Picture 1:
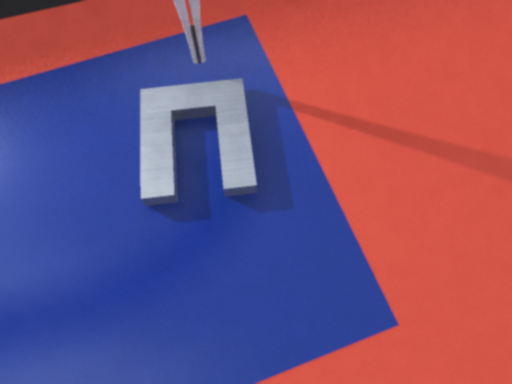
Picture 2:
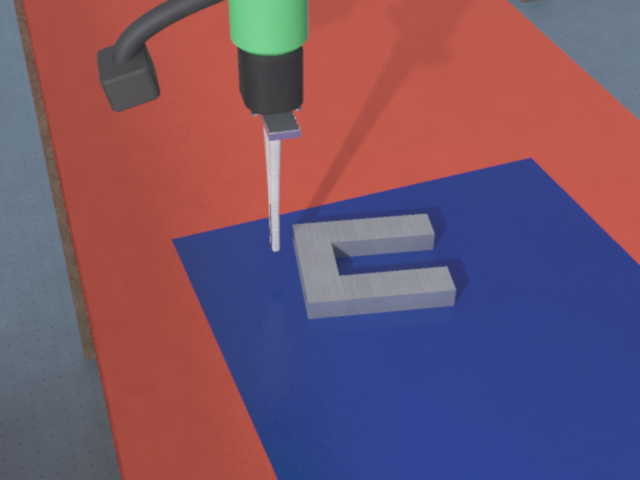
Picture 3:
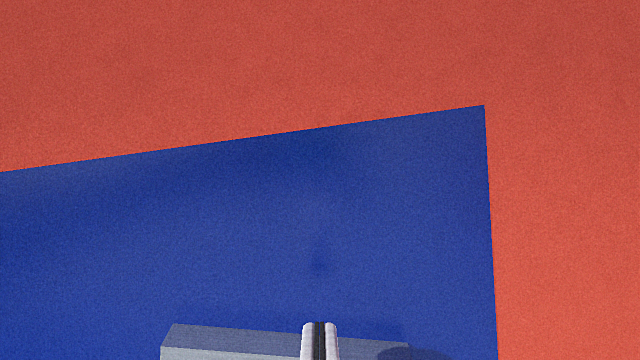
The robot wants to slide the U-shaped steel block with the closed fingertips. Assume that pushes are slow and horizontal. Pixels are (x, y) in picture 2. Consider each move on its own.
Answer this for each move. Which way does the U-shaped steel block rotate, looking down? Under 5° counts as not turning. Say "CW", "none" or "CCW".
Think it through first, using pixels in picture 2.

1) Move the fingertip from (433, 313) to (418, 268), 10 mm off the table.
Center of mass: (362, 264)
Looking along the push, its line passes 40 mm right of the center of mass.
Pushing on the right turns it counterclockwise.
Answer: CCW

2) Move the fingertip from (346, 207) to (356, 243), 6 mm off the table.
Center of mass: (362, 264)
The line of the push goes through the center of mass.
That leaves almost no lever to turn it.
Answer: none

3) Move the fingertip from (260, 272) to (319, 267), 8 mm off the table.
Center of mass: (362, 264)
The line of the push goes through the center of mass.
That leaves almost no lever to turn it.
Answer: none

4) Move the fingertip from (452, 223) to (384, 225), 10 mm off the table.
Center of mass: (362, 264)
Looking along the push, its line passes 45 mm right of the center of mass.
Pushing on the right turns it counterclockwise.
Answer: CCW

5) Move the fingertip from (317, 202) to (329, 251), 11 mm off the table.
Center of mass: (362, 264)
Looking along the push, its line passes 23 mm right of the center of mass.
Pushing on the right turns it counterclockwise.
Answer: CCW

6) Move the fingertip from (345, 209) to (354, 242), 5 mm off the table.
Center of mass: (362, 264)
Looking along the push, its line passes 1 mm right of the center of mass.
That leaves almost no lever to turn it.
Answer: none
